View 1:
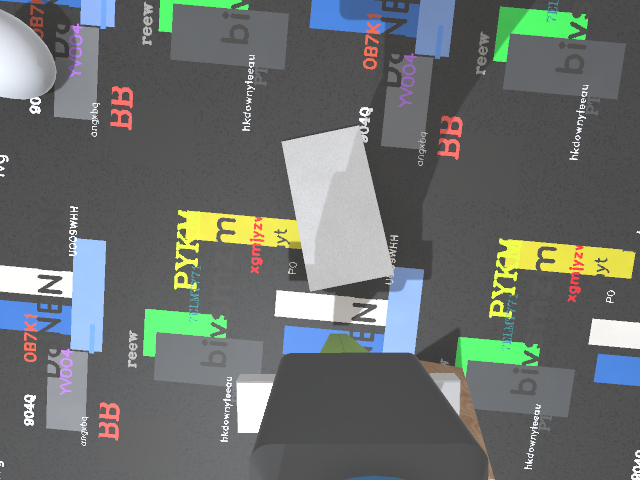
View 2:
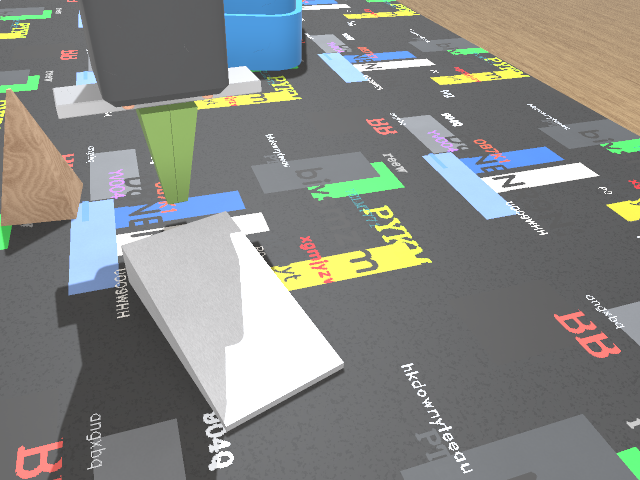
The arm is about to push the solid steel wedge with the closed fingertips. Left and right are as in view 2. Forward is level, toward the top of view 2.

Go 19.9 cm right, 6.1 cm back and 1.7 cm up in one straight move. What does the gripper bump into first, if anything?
Nothing
